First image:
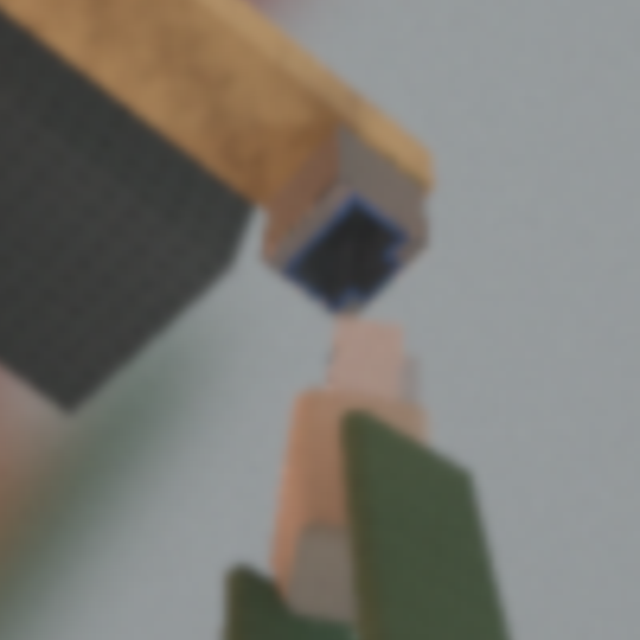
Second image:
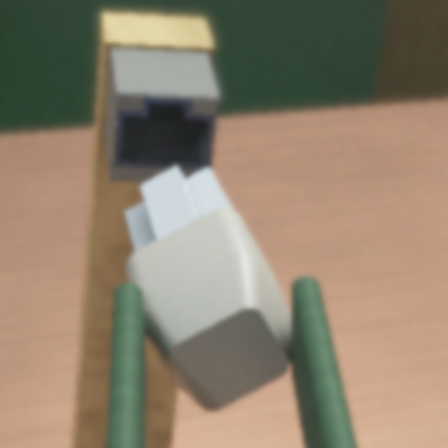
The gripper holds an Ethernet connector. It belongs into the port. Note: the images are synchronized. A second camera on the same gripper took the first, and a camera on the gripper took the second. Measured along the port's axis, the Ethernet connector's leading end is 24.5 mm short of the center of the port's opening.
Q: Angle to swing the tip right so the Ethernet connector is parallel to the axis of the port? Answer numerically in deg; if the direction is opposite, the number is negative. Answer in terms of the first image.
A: -2.5
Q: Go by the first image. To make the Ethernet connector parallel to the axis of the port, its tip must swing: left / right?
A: Left
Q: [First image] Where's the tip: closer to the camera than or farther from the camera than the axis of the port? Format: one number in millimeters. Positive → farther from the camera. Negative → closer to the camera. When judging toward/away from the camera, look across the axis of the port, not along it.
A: 1.2
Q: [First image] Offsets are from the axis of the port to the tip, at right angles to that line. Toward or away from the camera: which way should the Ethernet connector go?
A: Toward the camera
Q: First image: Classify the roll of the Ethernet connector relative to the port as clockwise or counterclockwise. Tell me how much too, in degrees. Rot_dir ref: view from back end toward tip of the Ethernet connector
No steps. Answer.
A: 32.0° counterclockwise
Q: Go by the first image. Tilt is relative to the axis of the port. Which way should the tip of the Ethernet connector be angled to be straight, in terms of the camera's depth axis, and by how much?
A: Away from the camera, 3.4°
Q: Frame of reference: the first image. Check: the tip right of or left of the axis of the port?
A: Right
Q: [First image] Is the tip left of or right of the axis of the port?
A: Right
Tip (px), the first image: (361, 366)
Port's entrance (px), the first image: (344, 254)
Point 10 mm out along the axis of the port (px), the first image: (344, 292)
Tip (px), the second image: (178, 209)
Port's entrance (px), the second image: (164, 140)
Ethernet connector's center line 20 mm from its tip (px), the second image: (208, 295)
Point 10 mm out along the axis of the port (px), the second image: (170, 172)
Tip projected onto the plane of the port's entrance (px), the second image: (163, 126)
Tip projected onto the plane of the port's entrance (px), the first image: (360, 263)
